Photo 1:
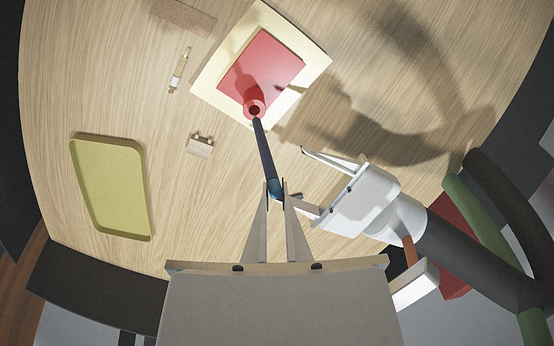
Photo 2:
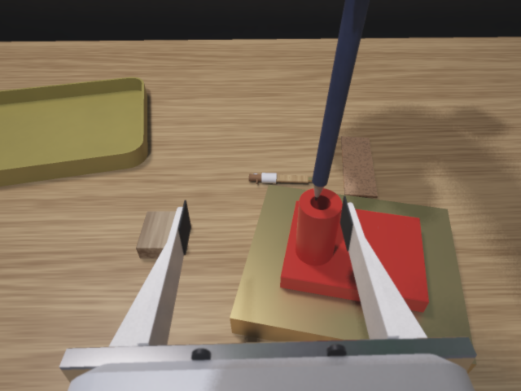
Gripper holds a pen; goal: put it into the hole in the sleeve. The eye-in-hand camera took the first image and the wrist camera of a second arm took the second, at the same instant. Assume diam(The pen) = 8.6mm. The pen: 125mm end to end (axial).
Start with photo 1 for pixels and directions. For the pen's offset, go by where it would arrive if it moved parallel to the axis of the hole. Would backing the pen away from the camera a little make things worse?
Yes
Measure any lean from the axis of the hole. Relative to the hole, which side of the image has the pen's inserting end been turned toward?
Left
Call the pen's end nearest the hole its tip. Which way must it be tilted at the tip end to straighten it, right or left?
right
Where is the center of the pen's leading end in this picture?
x=254, y=114
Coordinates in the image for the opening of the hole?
x=254, y=110
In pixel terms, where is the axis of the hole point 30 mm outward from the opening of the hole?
x=255, y=122
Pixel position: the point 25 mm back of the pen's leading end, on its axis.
x=257, y=124
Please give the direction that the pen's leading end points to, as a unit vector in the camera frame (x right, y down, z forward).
[-0.19, -0.60, 0.78]
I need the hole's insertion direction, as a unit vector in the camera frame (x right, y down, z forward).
[-0.11, -0.61, 0.78]
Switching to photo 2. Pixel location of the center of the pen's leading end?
x=315, y=200
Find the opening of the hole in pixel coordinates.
x=320, y=202
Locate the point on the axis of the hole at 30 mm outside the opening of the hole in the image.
x=326, y=162
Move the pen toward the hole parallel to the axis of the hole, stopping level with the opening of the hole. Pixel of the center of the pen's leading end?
x=315, y=204
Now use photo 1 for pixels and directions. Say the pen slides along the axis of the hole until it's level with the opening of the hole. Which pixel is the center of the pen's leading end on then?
x=254, y=113
